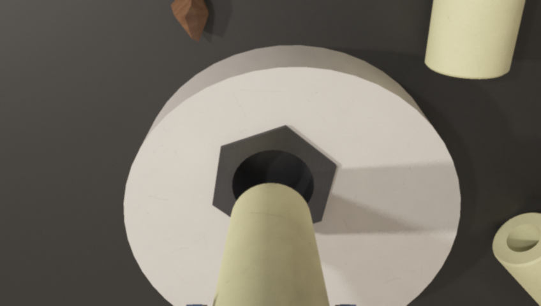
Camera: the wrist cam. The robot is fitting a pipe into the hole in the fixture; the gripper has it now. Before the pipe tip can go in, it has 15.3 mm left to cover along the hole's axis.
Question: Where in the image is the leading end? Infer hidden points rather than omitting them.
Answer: (270, 221)

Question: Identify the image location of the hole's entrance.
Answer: (273, 186)

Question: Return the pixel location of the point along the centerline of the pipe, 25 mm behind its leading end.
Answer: (271, 248)

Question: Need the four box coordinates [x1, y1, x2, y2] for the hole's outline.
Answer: [232, 150, 313, 219]

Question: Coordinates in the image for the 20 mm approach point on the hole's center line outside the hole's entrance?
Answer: (273, 212)

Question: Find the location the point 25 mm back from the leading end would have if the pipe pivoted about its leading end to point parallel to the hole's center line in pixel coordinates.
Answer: (270, 261)

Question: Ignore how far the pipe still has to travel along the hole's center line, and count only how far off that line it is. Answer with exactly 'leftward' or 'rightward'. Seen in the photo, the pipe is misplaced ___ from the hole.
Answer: leftward

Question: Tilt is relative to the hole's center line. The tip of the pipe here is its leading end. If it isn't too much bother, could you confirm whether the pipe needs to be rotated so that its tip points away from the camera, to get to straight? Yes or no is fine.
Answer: No

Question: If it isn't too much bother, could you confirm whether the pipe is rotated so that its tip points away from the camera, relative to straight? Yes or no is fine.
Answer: Yes

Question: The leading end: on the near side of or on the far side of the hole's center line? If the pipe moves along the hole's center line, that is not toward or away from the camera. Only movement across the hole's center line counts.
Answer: far side

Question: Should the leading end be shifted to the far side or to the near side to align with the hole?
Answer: near side

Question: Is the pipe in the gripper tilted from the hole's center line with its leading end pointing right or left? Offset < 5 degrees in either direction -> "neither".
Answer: neither
